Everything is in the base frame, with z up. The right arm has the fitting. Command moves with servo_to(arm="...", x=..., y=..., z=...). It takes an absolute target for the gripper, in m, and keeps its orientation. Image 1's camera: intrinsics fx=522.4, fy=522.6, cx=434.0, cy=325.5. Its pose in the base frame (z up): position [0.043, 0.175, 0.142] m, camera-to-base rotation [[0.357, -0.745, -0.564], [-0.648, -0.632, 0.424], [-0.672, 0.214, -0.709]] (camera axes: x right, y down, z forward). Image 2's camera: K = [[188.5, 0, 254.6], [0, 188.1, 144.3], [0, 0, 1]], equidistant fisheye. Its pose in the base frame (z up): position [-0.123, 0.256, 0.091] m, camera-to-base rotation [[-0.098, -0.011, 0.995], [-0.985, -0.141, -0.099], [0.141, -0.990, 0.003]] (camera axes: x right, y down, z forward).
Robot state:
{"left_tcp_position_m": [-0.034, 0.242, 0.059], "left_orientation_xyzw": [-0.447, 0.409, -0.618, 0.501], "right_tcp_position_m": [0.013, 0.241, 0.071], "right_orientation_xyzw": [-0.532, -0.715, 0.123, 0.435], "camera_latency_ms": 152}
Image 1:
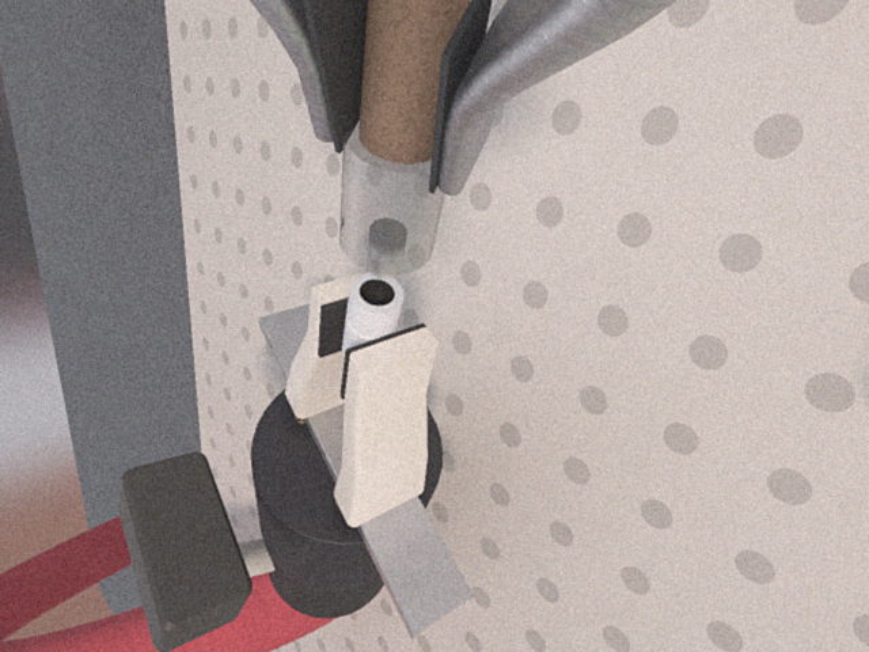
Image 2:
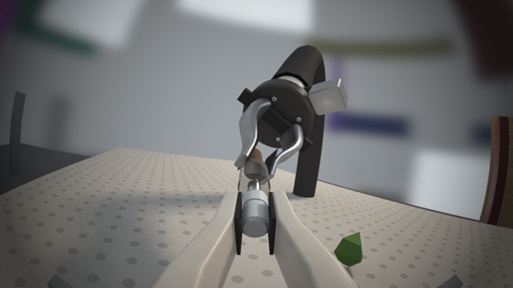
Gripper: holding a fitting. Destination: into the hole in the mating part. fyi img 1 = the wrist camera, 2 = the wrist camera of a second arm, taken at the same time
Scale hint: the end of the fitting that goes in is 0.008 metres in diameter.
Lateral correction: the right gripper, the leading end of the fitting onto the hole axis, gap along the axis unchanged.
servo_to(arm="right", x=0.013, y=0.240, z=0.072)
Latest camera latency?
152 ms
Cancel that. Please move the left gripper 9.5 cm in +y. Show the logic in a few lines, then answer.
Now at [-0.034, 0.242, 0.059]
Move by [0.000, 0.095, 0.000]
x: -0.034 + 0.000 = -0.034
y: 0.242 + 0.095 = 0.337
z: 0.059 + 0.000 = 0.059
Answer: servo_to(arm="left", x=-0.034, y=0.337, z=0.059)
